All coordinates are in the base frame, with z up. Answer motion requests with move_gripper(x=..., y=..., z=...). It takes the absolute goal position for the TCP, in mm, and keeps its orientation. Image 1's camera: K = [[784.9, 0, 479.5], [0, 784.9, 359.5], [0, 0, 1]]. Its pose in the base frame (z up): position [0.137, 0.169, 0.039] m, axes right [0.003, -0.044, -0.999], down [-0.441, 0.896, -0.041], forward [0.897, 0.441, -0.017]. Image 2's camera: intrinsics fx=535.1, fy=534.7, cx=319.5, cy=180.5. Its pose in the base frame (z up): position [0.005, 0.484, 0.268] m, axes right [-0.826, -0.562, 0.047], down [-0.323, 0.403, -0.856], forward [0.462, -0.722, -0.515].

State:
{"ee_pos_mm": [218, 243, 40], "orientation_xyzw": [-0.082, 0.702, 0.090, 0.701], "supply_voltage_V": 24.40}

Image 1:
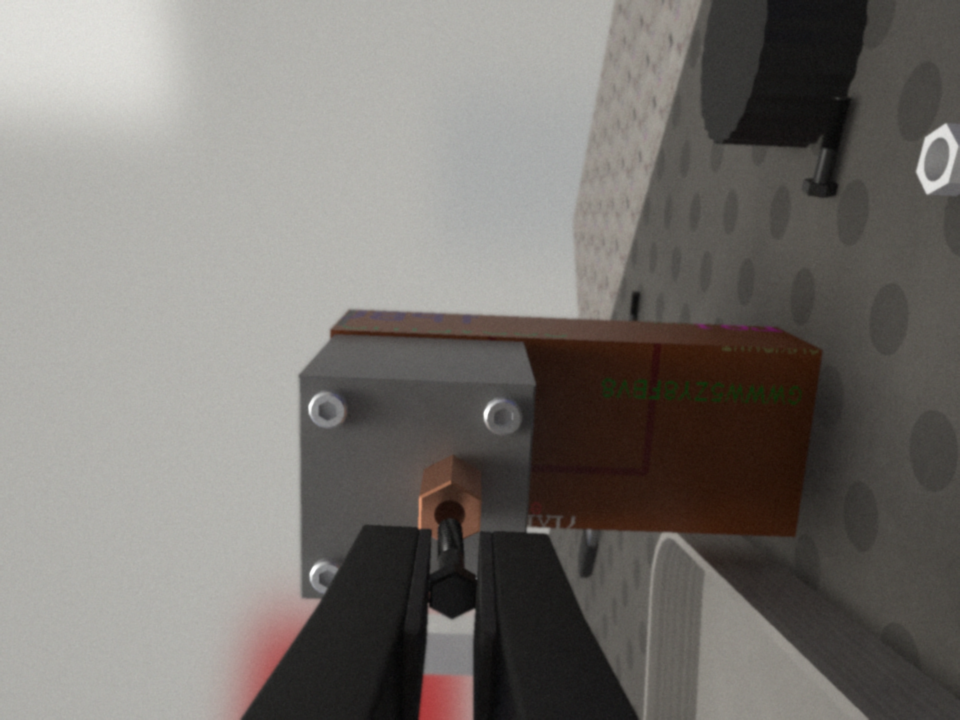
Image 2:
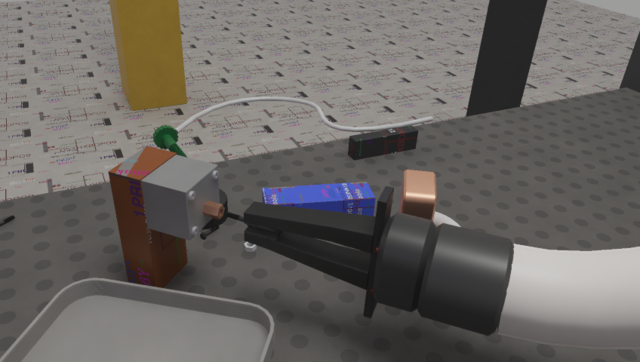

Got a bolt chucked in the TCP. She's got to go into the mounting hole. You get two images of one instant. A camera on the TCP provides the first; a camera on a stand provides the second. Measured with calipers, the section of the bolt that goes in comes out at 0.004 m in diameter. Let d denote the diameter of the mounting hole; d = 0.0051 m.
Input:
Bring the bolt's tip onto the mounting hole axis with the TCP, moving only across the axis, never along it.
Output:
move_gripper(x=218, y=243, z=40)
